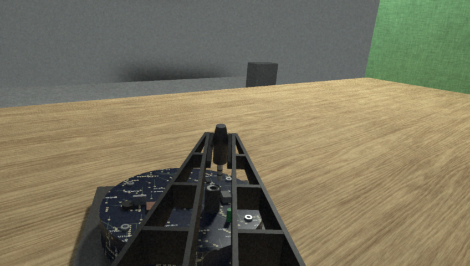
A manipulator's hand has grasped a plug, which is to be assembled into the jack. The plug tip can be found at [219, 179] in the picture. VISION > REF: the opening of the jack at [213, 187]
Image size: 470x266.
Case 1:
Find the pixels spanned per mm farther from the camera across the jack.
0.8
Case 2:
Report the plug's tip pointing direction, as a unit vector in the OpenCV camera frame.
[-0.05, 0.89, 0.46]
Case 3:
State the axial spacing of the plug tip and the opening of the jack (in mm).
1.5
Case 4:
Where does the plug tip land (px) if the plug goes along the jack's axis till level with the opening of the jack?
[219, 182]
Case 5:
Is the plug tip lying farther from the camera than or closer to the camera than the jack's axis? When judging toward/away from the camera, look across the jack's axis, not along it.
Farther
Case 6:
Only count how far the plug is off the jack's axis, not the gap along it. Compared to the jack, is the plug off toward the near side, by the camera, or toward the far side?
Toward the far side, 8.4 mm.
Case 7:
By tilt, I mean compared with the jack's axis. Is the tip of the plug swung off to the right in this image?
Yes.
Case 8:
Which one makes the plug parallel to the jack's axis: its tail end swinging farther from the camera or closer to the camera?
Farther
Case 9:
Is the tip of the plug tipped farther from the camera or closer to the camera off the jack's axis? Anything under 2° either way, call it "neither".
Farther
